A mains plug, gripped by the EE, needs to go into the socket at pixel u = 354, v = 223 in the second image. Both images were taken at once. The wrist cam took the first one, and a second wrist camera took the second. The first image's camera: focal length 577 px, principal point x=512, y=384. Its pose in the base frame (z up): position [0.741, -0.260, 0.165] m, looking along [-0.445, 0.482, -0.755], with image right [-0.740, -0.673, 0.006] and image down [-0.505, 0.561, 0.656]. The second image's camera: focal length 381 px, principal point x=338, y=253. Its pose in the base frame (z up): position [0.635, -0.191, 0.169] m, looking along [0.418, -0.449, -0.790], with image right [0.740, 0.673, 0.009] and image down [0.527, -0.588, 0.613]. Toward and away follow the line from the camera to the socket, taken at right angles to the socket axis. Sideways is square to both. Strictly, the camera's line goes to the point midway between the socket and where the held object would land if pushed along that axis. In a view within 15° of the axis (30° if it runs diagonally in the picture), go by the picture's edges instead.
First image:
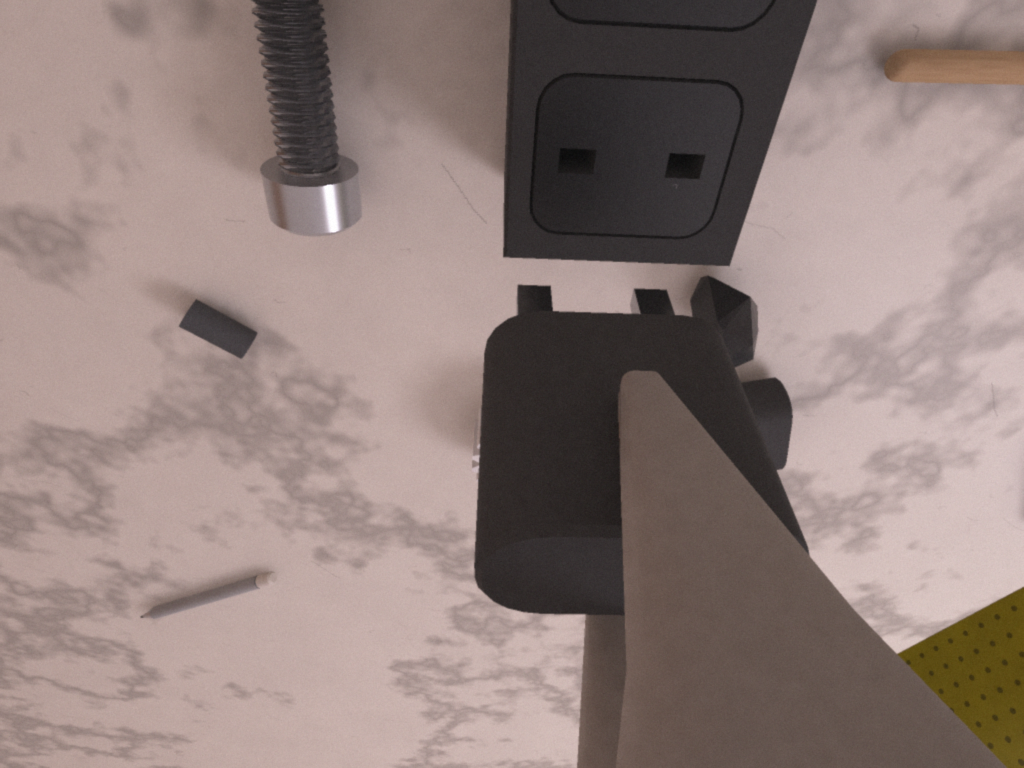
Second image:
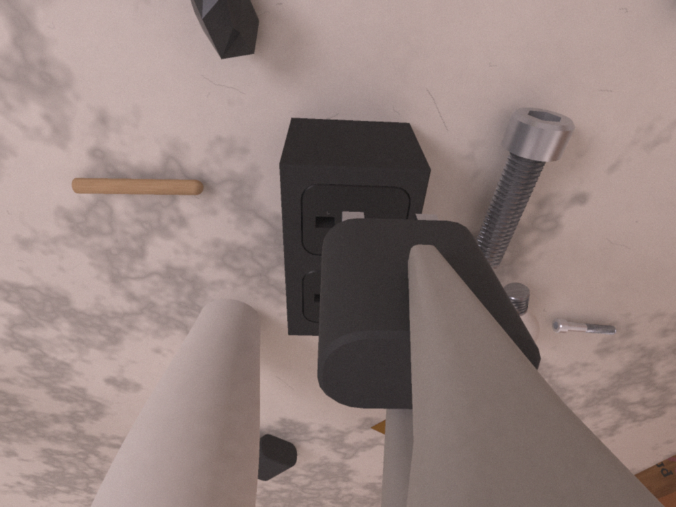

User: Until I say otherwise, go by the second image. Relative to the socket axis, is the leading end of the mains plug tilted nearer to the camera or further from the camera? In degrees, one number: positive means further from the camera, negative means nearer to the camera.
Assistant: 3
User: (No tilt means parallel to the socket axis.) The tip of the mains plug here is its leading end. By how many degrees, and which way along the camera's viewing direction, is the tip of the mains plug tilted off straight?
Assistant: 3° away from the camera
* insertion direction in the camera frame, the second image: [-0.01, -0.61, 0.79]
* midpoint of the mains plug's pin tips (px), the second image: x=388, y=217
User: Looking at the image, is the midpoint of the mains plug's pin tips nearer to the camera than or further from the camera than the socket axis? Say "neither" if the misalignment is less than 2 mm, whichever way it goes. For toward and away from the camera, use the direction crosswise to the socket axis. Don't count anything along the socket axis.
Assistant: nearer
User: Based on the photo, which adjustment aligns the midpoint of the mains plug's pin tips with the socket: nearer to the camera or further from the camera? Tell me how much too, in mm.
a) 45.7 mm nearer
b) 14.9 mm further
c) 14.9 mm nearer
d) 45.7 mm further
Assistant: b
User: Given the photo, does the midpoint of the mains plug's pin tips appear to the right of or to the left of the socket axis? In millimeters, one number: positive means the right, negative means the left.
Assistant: 11.7
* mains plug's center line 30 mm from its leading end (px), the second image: x=403, y=279
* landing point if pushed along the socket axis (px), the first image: x=579, y=239
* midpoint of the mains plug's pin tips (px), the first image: x=590, y=294
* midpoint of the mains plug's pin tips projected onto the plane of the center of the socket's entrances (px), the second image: x=381, y=183
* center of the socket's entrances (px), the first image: x=631, y=163
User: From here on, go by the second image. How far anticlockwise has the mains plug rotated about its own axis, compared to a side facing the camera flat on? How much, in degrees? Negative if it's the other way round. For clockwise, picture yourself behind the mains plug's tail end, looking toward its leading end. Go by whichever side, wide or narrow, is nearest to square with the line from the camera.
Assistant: -19
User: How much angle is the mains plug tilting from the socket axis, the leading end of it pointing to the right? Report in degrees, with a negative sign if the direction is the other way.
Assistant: -1
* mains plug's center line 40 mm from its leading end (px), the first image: x=618, y=459
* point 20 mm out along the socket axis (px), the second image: x=356, y=256
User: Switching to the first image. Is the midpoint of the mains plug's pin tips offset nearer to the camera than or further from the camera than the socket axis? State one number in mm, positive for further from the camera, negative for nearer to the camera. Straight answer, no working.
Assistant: 12.1
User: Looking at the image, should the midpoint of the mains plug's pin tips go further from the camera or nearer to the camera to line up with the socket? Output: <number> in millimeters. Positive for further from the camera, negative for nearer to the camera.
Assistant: -12.1
